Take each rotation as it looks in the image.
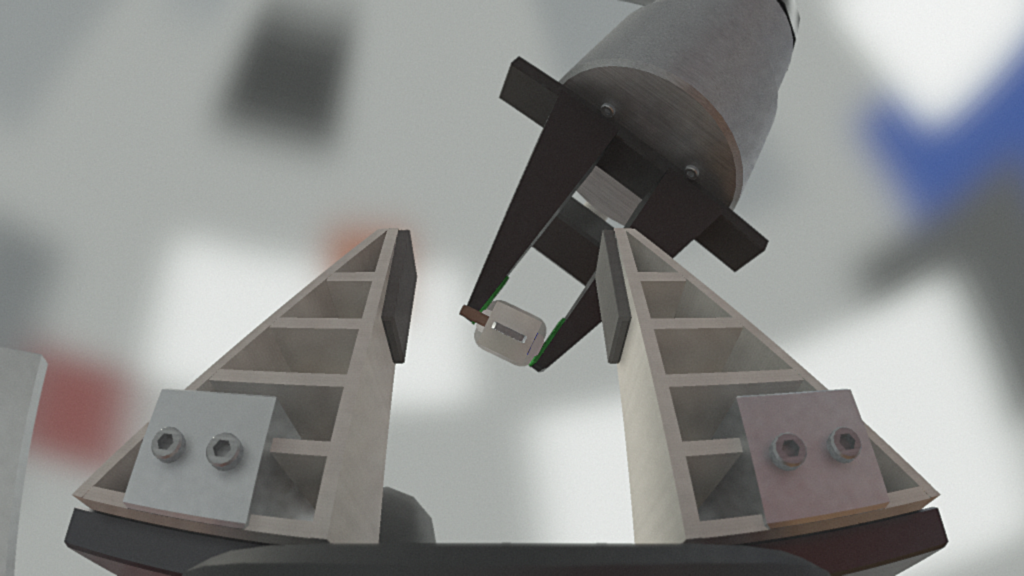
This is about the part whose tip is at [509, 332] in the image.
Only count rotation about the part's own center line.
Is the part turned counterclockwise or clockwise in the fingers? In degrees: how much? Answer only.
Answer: counterclockwise, 11°
